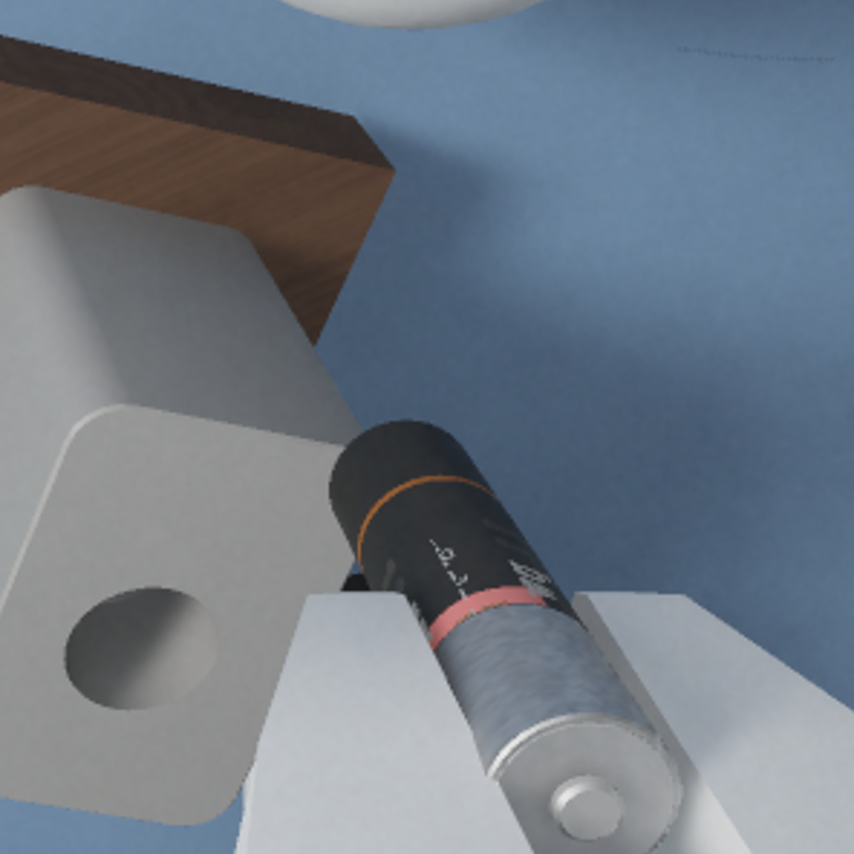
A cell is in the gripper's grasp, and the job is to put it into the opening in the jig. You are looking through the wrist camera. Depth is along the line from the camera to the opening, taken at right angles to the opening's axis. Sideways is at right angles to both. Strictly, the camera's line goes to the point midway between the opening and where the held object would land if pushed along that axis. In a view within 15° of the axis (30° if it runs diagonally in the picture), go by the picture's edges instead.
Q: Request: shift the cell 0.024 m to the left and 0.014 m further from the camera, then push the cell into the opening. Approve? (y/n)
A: No. Swing the cell's back end 2° to the right and 14° further from the camera, pivoting on its tip. Then make that move, and guide it straight in.
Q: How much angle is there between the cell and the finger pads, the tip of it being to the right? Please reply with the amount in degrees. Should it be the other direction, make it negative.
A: 5
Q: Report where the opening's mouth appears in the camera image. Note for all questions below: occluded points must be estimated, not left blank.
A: (141, 650)
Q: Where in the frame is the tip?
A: (400, 483)
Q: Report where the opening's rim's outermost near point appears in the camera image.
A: (113, 595)
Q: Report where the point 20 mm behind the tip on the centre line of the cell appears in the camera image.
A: (469, 604)
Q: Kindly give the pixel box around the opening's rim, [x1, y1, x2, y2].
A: [64, 587, 219, 710]
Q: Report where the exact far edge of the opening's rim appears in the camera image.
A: (169, 702)
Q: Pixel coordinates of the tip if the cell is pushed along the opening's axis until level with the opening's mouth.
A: (356, 411)
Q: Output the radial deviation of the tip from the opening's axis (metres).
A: 0.027
